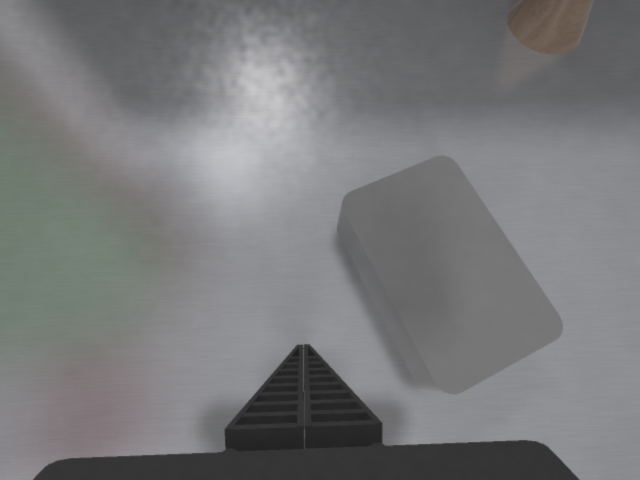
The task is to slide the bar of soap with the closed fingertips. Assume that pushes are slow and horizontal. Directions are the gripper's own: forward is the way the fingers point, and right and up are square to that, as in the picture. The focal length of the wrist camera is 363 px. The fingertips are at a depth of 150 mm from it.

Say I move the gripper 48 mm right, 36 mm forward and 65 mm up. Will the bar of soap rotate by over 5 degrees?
Yes

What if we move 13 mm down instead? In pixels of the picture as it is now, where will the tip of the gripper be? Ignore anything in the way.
(303, 387)

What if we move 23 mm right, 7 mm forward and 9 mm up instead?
(357, 329)
